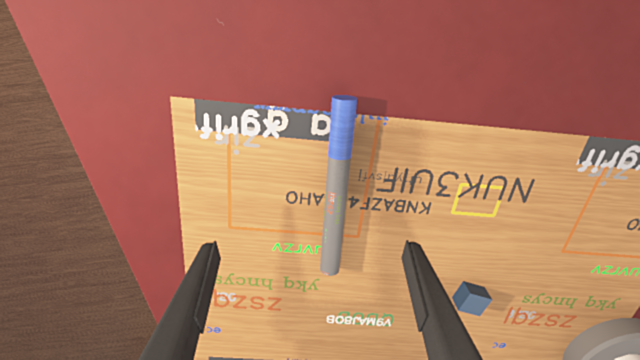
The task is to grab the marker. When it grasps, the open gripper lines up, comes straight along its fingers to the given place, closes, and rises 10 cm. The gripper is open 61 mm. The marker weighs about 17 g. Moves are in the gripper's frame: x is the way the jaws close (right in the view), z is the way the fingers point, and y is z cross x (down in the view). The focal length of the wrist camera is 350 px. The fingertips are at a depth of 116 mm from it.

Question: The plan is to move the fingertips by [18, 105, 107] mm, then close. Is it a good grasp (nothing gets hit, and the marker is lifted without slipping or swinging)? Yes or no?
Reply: Yes
